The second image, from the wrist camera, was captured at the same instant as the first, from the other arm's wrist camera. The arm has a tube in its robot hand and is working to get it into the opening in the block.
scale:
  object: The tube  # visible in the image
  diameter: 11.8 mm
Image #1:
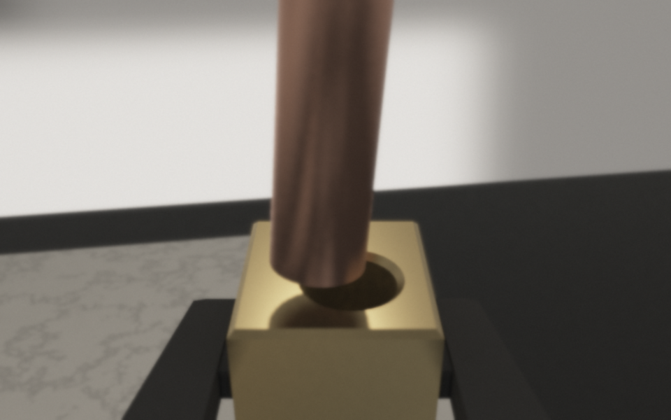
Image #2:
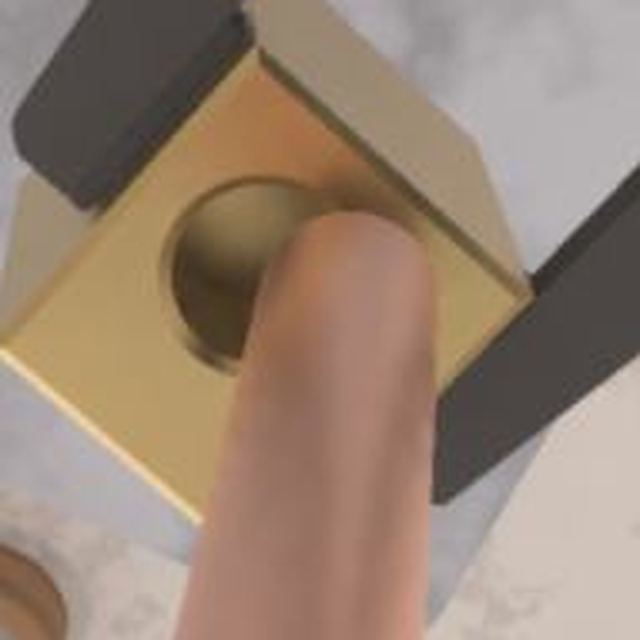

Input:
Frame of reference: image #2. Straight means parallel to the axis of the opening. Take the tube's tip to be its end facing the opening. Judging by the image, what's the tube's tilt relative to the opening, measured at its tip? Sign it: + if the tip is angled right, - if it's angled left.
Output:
5°

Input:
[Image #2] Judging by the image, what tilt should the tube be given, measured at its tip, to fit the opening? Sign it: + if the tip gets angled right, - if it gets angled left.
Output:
-5°

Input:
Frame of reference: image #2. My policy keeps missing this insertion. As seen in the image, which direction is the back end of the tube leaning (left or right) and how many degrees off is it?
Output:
Left, 5 degrees

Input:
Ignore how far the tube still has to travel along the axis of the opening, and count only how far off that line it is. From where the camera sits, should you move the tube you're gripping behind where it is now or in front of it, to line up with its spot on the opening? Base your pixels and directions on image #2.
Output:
In front

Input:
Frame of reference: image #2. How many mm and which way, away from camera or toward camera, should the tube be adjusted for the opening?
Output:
0.9 mm toward the camera.

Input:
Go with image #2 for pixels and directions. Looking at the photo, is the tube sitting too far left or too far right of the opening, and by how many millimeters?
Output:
Too far right, 5.6 mm
